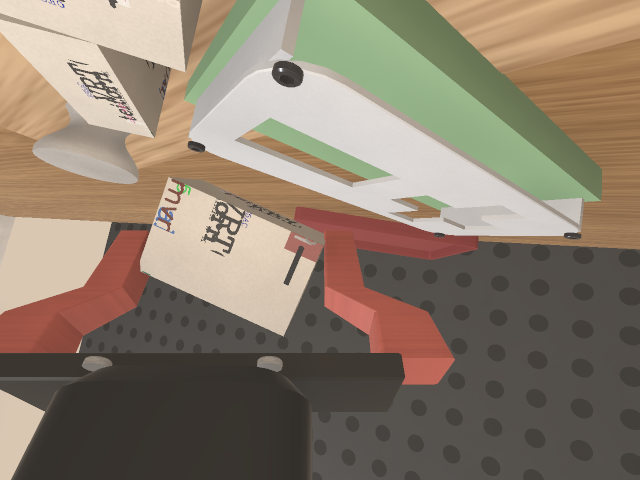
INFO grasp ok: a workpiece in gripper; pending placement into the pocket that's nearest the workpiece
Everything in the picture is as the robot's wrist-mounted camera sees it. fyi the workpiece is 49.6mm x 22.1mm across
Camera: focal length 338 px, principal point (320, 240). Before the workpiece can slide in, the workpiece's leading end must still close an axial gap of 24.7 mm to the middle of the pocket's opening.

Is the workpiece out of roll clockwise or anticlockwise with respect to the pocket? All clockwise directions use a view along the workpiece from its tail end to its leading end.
Anticlockwise
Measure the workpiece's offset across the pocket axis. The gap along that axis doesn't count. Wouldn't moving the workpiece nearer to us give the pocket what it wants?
No
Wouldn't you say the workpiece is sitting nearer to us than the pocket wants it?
Yes
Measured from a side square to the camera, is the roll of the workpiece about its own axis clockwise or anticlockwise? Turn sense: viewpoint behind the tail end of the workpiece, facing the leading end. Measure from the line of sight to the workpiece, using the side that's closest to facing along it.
Anticlockwise
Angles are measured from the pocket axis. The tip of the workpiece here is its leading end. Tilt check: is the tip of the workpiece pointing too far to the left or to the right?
right
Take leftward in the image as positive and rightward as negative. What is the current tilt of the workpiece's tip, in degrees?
-11°
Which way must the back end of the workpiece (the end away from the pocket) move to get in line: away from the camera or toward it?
Toward it
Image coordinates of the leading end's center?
(256, 209)
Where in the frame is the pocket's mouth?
(320, 160)
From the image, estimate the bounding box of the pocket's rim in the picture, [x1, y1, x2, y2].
[234, 117, 401, 187]
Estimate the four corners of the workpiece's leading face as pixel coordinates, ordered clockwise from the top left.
(168, 176), (202, 179), (328, 235), (323, 245)
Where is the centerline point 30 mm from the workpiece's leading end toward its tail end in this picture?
(223, 290)
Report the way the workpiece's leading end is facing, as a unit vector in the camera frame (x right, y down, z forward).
[0.39, -0.90, -0.17]
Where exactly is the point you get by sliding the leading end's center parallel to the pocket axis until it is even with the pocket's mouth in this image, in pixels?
(271, 136)
